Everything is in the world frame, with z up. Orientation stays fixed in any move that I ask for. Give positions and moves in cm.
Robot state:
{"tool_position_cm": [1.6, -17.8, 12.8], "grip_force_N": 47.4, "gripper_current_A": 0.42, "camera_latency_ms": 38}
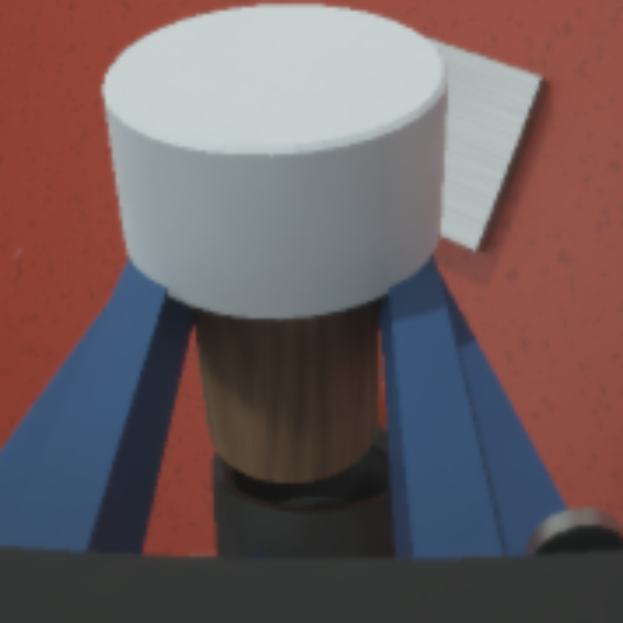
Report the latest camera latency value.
38 ms
